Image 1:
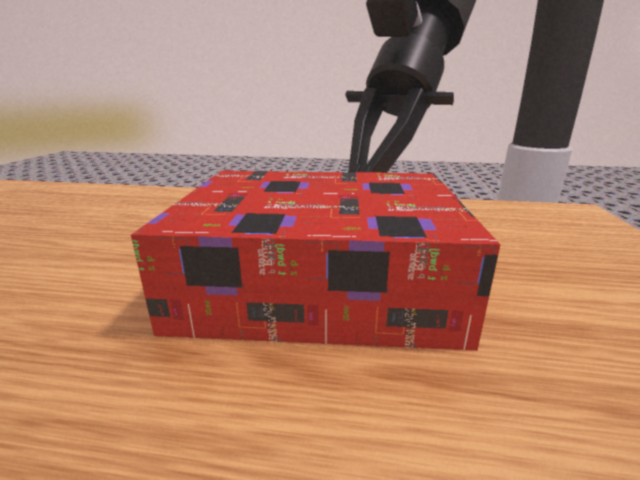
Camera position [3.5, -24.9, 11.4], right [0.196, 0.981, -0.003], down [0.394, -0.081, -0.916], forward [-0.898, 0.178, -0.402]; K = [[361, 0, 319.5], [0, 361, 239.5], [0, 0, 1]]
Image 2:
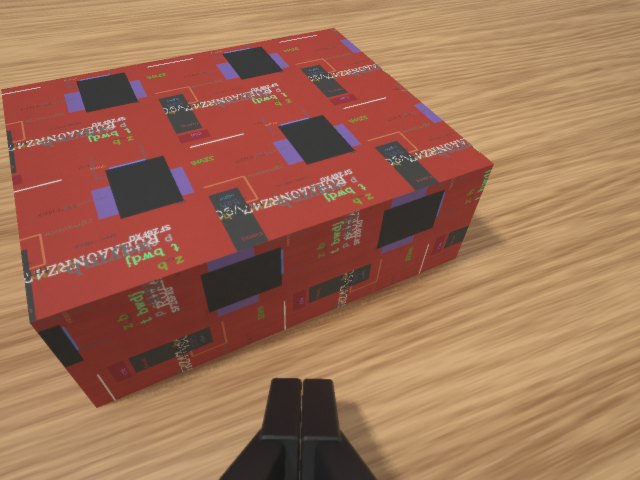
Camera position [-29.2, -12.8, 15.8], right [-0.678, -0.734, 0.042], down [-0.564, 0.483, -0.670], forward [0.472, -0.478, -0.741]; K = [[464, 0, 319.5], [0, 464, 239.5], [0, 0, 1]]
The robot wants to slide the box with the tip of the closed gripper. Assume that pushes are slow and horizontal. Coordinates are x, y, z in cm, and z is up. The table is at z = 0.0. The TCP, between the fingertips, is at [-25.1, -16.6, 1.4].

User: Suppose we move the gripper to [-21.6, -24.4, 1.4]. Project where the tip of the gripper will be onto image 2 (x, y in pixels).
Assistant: [386, 234]

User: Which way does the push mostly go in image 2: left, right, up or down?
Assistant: up

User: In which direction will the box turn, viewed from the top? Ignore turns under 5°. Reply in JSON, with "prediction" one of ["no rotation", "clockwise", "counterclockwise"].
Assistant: {"prediction": "counterclockwise"}
